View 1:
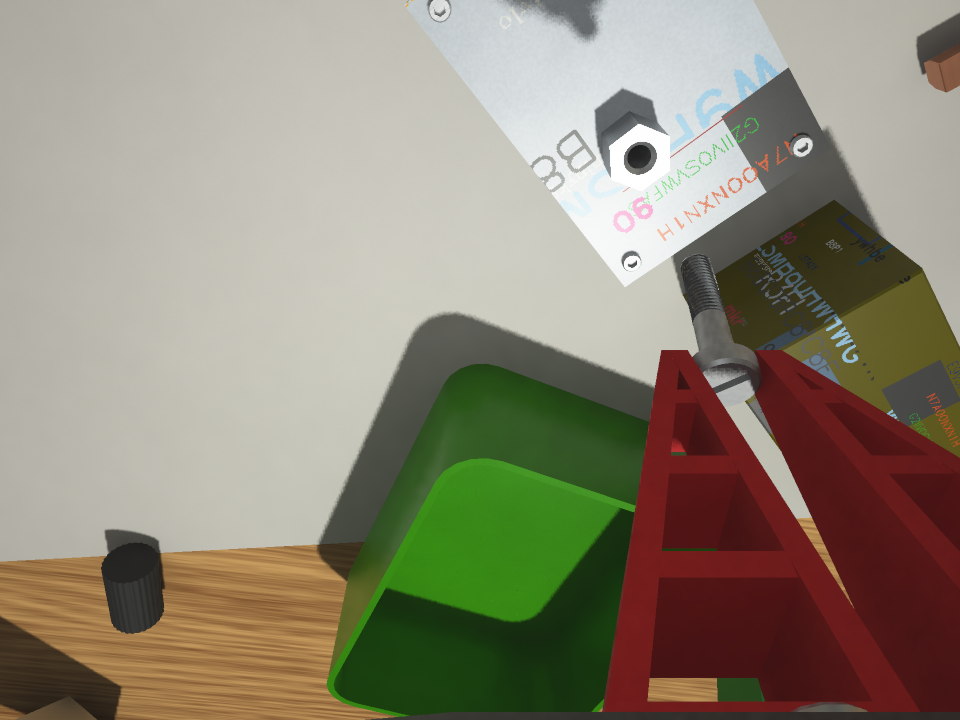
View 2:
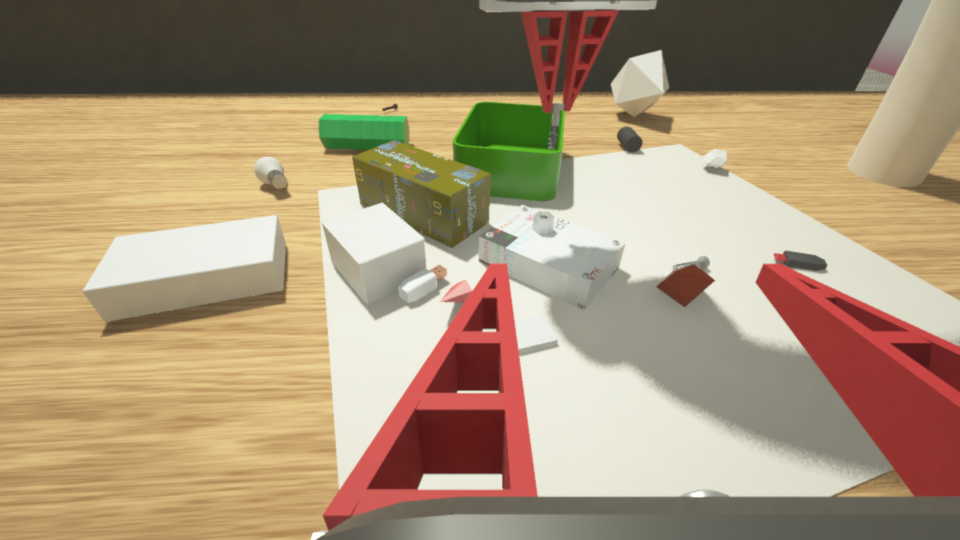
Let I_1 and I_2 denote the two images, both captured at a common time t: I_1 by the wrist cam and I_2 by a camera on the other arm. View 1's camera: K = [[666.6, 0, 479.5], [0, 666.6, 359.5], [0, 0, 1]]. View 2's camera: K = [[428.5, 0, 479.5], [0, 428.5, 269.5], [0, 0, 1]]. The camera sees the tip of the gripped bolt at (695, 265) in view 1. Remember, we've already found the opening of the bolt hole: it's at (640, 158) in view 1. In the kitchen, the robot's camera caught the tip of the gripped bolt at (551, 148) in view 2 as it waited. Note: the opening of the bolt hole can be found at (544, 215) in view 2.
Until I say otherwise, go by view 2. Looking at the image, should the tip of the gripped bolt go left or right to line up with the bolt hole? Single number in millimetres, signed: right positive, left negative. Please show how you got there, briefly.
Tip at (551, 148), bolt hole at (544, 215)
Gap along the axis ≈ 50.4 mm
Pushed straight in, it lands at (543, 213)
Its miss has a component of 0.8 px left
Scale that way ≈ 1.37 px/mm
Offset = 0.8 / 1.37 = 0.6 mm
So: 0.6
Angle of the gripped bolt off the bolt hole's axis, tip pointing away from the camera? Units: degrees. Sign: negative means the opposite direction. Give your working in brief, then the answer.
If it were straight, the gripped bolt would be seen about 68° from end-on
It's seen about 80° from end-on
Its rear end leans 80 - 68 = 12° away from the camera, so its tip points toward the camera
So: -12
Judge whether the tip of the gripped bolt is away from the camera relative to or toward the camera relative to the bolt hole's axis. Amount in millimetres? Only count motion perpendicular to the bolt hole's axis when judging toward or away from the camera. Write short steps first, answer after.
View 2: tip at (551, 148), bolt hole at (544, 215)
View 1: tip at (695, 265), bolt hole at (640, 158)
Let g be the gap along the axis, d the offset away from view 2's camera, and s the offset to the right in view 2
s ≈ -0.6 mm
In view 2 it looks 44.9 mm out along the axis: 0.86 g + 0.51 d = 44.9
In view 1 it looks -2.3 mm across the axis (right is positive): -0.89 d - 0.45 s = -2.3
Solving: g = 50.5 mm, d = 2.9 mm
So: away, 2.9 mm
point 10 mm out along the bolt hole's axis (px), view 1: (649, 172)
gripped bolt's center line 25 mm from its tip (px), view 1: (722, 371)
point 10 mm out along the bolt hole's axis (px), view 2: (545, 203)
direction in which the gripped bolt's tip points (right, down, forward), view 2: [-0.05, 0.89, 0.45]
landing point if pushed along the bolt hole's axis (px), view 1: (635, 170)
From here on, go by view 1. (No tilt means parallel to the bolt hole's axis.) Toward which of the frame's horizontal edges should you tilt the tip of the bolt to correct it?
Toward the bottom edge
